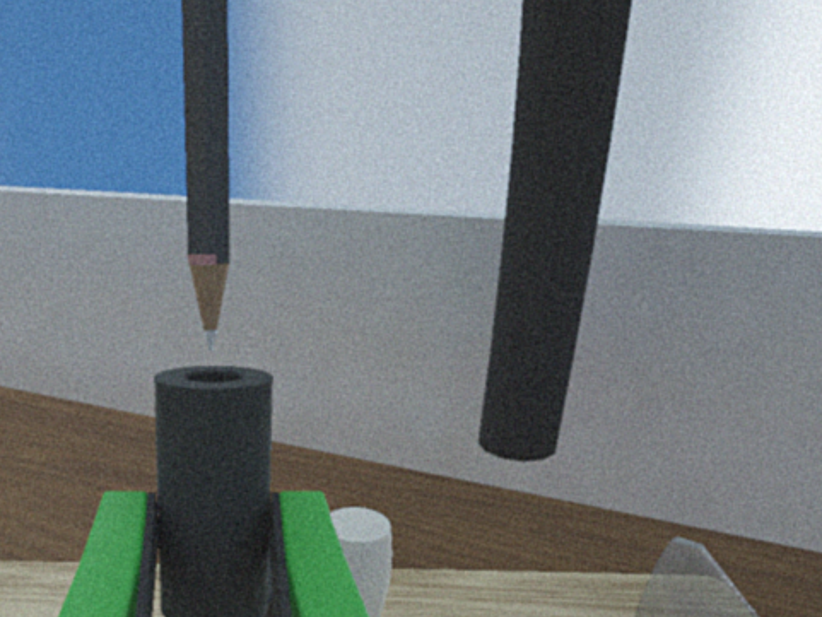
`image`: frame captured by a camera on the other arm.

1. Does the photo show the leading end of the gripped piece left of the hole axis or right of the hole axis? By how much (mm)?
left, 0.6 mm
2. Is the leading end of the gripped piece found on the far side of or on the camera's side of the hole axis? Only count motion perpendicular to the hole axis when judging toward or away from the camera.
far side
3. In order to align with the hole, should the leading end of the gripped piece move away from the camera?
no
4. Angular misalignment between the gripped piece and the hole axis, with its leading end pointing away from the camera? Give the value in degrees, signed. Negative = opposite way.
-0.6
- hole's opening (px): [213, 376]
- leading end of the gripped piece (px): [210, 351]
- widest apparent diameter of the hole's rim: 58 px
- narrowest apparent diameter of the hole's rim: 11 px
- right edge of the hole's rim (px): [242, 376]
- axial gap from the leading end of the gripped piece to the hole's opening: 3.4 mm
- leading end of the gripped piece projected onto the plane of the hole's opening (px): [210, 367]
